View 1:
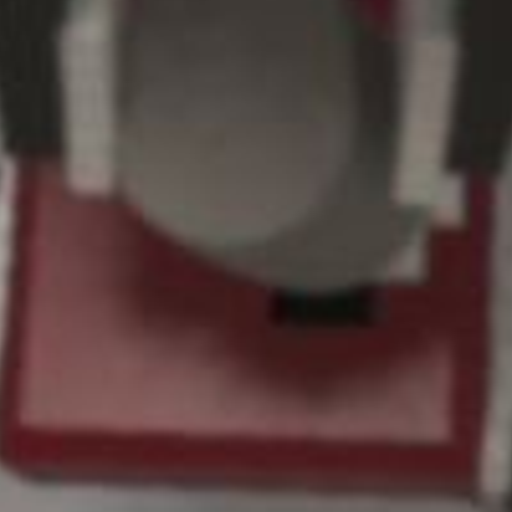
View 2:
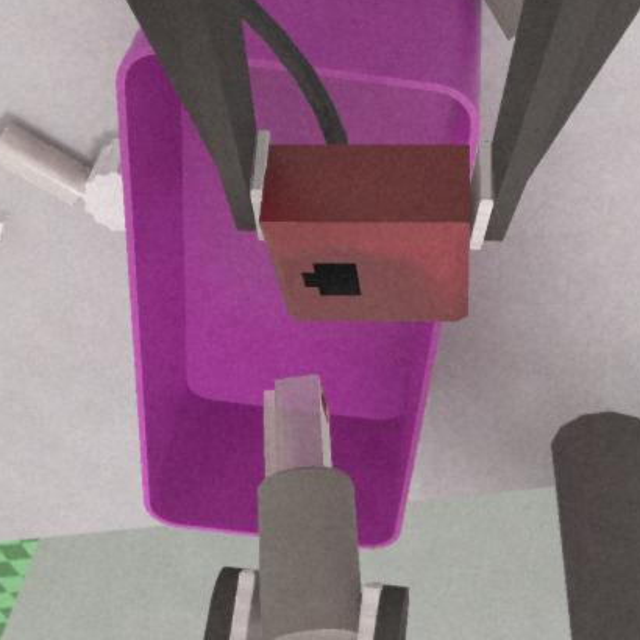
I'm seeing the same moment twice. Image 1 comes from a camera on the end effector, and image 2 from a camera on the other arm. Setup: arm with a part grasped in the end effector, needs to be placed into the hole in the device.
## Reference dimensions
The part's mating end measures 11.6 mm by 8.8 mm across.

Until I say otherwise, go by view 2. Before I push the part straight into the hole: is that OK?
No. Swing the part's rear end 7° left and 6° farther from the camera, pivoting on its tip. Move the part 4.2 mm right. Then guide it straight in.

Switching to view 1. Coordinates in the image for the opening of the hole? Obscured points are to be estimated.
(325, 238)

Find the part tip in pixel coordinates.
(372, 184)

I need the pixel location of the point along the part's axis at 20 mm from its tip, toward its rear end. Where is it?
(301, 141)

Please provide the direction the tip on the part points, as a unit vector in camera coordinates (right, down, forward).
[0.16, 0.16, 0.97]

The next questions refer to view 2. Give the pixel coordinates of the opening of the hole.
(337, 279)

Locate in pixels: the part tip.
(301, 392)

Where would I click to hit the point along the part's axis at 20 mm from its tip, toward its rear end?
(307, 520)

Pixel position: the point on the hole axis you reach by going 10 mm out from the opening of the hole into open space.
(333, 336)

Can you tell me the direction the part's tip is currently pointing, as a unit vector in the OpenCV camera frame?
[-0.12, -0.80, 0.59]

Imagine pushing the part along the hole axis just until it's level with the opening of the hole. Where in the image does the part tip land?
(311, 279)

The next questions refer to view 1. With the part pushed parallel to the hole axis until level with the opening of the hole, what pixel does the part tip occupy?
(389, 242)
